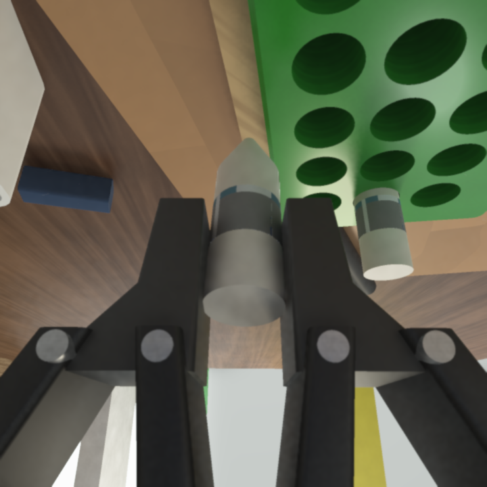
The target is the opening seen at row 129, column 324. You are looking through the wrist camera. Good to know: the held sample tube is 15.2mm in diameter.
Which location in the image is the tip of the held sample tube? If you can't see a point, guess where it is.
(248, 143)
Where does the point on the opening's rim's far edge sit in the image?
(322, 148)
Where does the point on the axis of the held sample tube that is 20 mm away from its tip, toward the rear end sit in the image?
(247, 195)
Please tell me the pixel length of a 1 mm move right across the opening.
3.9
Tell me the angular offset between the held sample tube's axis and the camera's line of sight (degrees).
36
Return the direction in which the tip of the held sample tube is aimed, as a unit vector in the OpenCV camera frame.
[0.03, -0.77, 0.63]
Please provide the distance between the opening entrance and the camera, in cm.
10.5 cm
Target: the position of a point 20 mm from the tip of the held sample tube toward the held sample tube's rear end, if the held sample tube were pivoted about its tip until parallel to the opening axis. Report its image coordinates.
(249, 208)
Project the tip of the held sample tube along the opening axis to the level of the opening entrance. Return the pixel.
(248, 134)
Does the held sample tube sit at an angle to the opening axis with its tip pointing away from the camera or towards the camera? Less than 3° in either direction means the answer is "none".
Away
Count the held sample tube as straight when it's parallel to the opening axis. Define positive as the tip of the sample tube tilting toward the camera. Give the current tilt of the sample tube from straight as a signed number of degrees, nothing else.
-15
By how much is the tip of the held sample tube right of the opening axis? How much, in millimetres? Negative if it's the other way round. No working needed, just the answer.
-20
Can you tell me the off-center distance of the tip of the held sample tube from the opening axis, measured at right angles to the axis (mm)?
20
